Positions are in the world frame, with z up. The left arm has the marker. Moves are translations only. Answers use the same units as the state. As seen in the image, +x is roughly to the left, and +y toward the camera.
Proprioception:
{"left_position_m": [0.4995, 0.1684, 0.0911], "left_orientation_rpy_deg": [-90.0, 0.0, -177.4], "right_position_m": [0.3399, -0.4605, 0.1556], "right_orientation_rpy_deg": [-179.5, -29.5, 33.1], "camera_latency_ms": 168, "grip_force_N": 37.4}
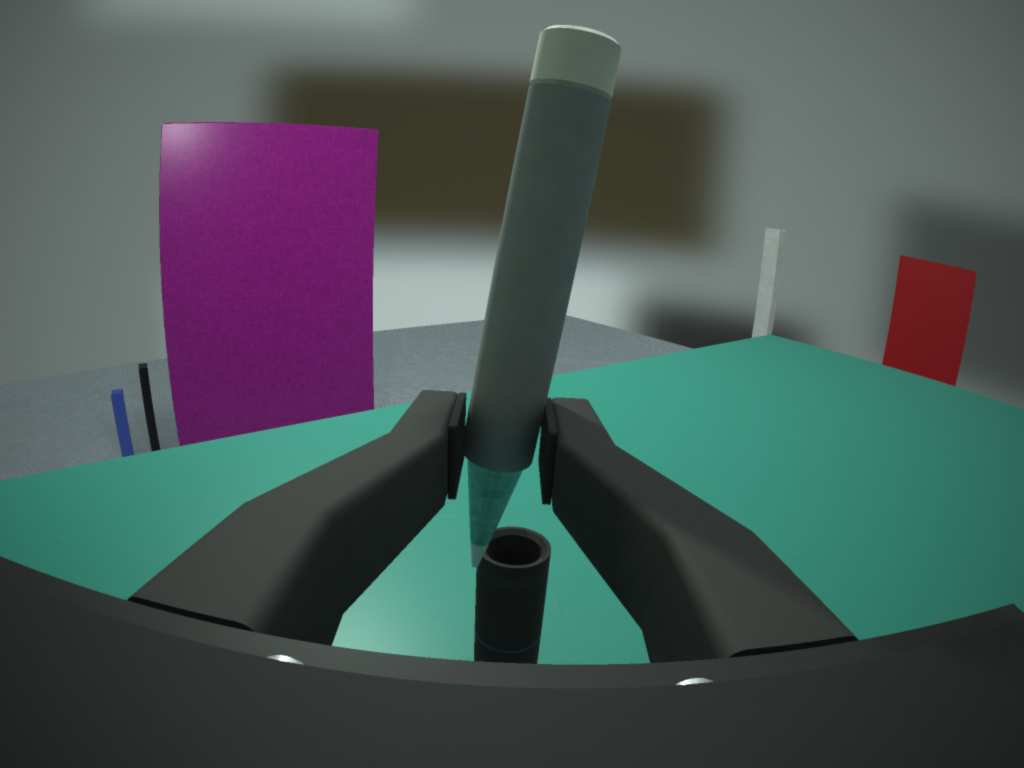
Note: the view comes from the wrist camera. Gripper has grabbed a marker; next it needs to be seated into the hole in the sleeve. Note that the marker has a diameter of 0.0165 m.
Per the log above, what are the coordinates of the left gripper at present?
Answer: [0.4995, 0.1684, 0.0911]
